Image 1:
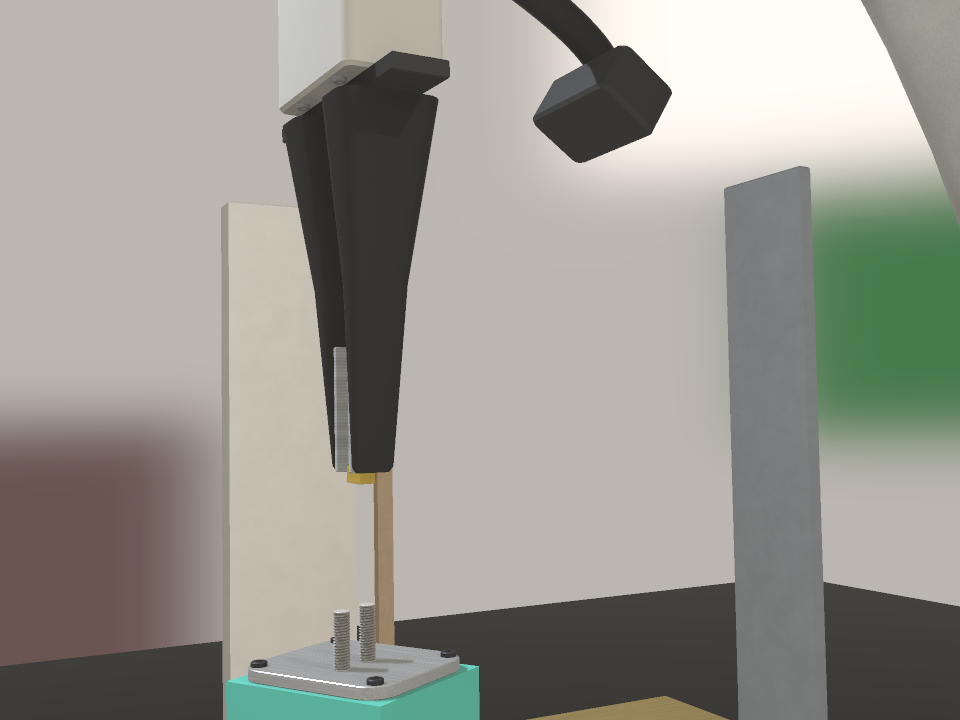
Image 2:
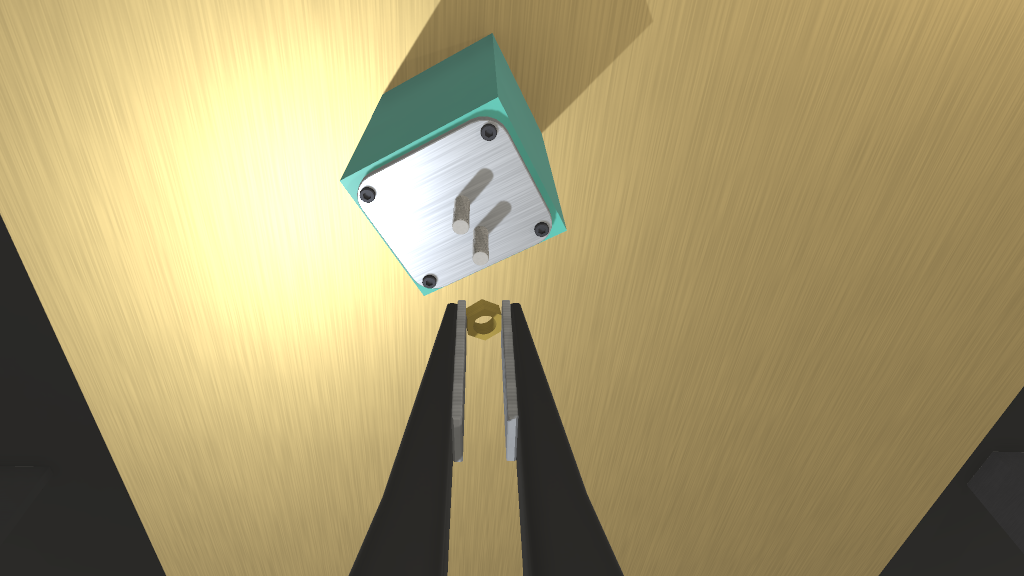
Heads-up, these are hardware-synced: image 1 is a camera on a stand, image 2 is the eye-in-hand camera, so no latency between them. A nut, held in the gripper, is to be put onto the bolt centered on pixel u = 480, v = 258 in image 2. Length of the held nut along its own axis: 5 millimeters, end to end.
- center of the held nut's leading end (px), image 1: (361, 481)
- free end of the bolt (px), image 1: (341, 610)
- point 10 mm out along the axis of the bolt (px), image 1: (341, 580)
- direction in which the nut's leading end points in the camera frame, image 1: [-0.05, 1.00, 0.08]
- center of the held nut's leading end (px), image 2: (482, 314)
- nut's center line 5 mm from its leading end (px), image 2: (484, 324)
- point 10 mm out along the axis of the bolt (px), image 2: (480, 273)
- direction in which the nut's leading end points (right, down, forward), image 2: [-0.19, -0.56, 0.81]
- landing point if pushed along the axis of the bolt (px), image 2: (481, 240)
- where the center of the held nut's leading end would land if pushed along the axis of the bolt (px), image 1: (362, 608)
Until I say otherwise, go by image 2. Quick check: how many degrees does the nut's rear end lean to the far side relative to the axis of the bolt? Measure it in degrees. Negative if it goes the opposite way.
0
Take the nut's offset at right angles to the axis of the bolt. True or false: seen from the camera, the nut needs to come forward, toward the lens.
False
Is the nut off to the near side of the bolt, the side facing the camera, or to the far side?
near
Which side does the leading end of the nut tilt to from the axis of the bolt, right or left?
left
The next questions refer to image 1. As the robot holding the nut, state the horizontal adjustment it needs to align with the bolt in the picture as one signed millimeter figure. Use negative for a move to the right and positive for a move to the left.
+7.2 mm
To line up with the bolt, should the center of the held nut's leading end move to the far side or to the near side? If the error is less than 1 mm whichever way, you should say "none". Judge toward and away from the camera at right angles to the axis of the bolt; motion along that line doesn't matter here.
near side
